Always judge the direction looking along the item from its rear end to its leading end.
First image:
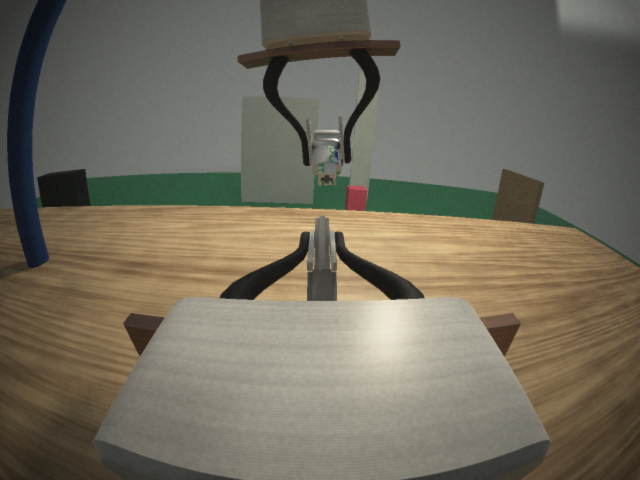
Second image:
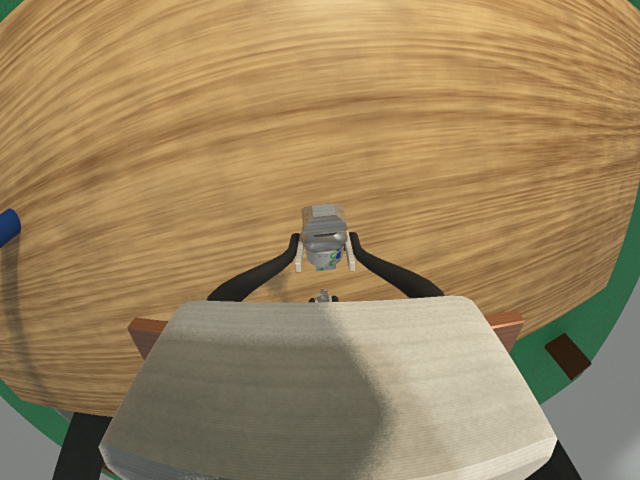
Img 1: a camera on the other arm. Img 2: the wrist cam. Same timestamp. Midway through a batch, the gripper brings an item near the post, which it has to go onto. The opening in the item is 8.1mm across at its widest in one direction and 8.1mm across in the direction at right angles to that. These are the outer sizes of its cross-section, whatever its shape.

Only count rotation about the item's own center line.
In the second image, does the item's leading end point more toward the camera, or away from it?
away
